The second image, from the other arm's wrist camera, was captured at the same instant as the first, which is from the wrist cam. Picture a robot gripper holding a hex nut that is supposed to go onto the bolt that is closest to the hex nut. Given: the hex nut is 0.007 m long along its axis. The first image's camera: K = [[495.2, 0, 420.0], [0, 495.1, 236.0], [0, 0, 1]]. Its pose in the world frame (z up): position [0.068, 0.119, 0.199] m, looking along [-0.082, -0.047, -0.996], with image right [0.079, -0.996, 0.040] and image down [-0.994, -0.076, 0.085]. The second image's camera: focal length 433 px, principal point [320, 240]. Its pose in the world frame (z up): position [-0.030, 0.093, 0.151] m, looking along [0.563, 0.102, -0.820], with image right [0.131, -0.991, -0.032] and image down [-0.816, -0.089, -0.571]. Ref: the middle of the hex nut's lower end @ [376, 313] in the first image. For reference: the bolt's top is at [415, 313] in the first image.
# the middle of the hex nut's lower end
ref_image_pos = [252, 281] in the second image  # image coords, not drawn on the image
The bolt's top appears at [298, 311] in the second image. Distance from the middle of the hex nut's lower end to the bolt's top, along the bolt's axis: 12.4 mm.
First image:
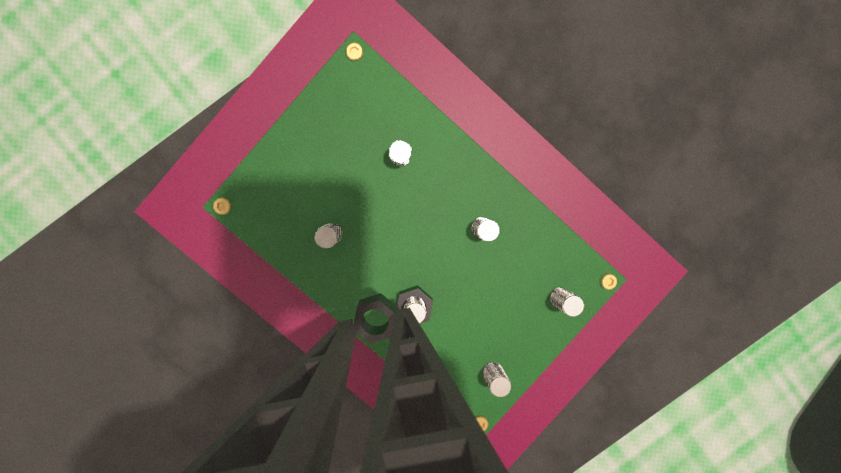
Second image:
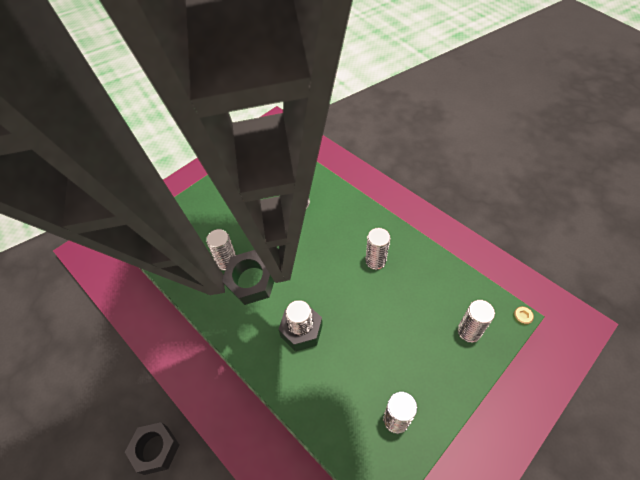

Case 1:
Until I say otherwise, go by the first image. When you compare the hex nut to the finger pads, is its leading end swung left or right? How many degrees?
0°
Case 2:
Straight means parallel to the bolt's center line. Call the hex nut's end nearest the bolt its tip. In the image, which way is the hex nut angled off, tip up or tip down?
Tip up
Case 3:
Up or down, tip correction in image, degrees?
Down 9°
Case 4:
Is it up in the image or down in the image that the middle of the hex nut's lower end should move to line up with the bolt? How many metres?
Down, 0.0031 m
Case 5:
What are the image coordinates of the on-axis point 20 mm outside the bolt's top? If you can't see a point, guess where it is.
[416, 329]
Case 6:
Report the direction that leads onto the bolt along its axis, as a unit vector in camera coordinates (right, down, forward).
[-0.04, -0.08, 1.00]
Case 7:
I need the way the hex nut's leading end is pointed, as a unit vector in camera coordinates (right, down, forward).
[0.00, -0.24, 0.97]
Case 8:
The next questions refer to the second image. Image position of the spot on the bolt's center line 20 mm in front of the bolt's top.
[292, 279]
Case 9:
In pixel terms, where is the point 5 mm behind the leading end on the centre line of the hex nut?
[248, 275]
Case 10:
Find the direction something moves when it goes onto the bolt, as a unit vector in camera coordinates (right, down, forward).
[0.03, 0.57, 0.82]
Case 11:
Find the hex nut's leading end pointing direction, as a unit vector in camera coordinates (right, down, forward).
[0.08, 0.43, 0.90]
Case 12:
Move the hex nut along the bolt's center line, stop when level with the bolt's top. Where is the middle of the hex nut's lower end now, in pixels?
[258, 300]
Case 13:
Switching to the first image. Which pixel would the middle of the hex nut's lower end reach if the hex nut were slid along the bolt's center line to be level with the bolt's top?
[378, 305]
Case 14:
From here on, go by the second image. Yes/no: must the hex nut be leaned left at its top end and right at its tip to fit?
no
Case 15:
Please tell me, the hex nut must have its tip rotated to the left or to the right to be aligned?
To the left.
